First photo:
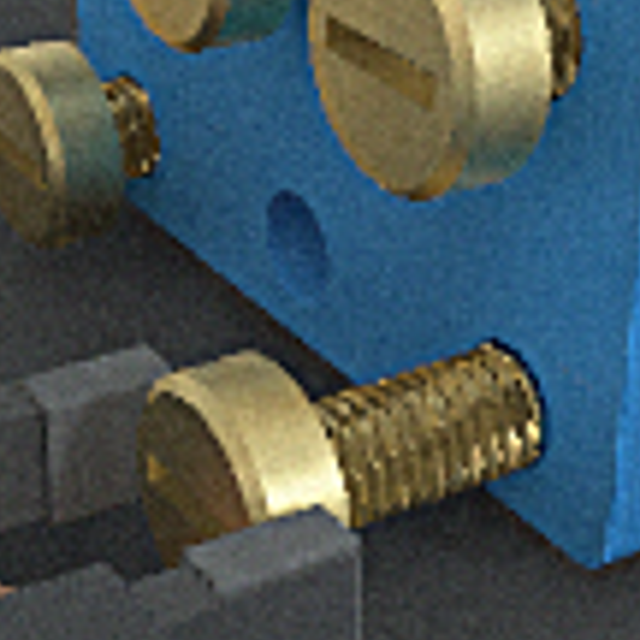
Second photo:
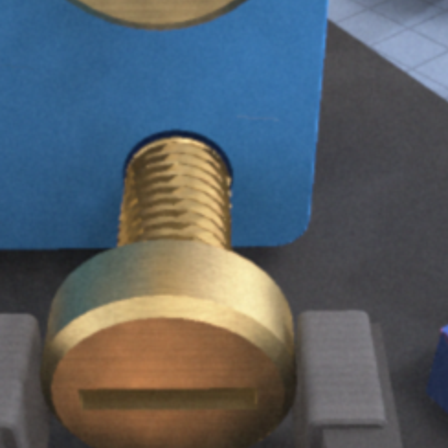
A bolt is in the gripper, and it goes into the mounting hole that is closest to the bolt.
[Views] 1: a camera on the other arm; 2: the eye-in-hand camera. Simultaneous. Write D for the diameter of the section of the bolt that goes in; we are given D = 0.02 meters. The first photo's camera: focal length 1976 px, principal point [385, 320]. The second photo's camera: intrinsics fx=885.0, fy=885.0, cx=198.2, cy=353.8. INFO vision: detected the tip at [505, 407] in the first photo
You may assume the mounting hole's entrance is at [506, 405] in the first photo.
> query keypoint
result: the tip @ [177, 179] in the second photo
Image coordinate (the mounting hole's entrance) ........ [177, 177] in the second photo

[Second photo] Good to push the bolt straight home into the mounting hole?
Yes. It's lined up and straight, so guide it straight in.
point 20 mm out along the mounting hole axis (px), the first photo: [397, 442]
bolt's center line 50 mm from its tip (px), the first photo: [216, 503]
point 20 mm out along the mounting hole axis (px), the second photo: [174, 247]
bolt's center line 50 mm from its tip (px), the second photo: [169, 381]
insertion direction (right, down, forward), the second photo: [0.01, -0.74, 0.67]
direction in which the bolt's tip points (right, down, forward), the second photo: [0.01, -0.74, 0.68]
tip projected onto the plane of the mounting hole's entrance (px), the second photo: [177, 178]
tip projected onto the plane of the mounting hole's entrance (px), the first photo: [506, 406]
